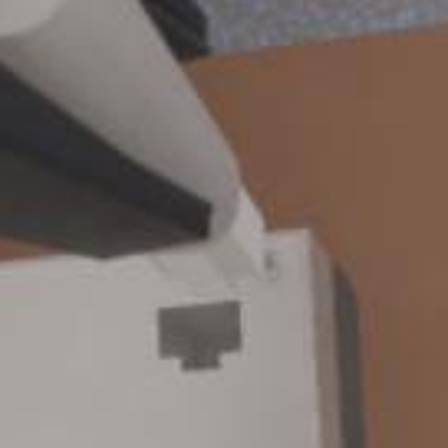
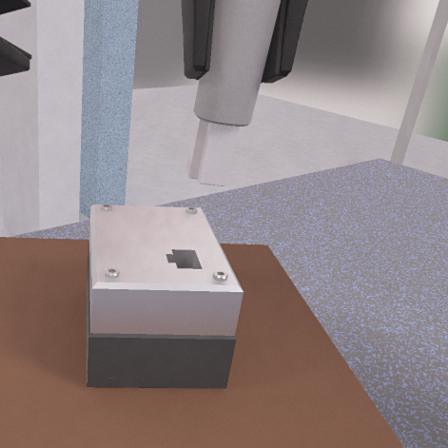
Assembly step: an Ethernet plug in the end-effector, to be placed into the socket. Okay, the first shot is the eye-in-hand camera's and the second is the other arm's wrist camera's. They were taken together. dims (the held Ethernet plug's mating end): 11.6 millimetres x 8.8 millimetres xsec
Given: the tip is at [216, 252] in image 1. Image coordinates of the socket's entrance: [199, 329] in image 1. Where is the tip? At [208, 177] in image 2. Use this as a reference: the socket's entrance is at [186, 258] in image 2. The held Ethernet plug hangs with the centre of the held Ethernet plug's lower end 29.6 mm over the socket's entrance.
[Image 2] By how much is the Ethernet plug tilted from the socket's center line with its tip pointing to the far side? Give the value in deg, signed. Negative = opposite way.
-0.9
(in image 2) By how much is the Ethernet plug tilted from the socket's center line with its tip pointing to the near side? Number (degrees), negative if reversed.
0.9
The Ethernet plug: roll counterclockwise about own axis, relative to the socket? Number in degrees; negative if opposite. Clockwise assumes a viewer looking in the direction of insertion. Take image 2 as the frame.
-2.2
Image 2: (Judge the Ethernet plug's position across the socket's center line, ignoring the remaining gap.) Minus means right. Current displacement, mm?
-3 mm
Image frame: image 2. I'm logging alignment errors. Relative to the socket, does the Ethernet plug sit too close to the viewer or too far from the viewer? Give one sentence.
It sits too close to the viewer.
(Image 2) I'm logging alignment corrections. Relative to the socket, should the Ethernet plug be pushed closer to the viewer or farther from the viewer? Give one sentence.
It should be pushed farther from the viewer.
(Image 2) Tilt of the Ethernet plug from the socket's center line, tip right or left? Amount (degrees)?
Left, 3.9°
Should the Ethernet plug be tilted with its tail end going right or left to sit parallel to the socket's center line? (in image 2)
Left
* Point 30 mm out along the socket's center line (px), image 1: [119, 262]
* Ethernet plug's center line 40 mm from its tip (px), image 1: [73, 68]
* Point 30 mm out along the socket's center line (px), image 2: [199, 161]
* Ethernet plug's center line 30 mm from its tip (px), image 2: [235, 52]
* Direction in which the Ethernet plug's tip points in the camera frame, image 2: [-0.12, 0.87, 0.47]
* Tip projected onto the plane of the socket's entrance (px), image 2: [193, 278]
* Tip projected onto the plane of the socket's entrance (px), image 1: [280, 320]
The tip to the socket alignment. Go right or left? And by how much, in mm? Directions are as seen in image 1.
Left, 12 mm
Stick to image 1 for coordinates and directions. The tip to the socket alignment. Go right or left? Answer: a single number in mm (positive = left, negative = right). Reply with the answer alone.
12
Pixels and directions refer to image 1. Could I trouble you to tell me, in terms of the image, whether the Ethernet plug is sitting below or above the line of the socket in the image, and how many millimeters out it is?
Above, 1 mm
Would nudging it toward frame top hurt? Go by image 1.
Yes
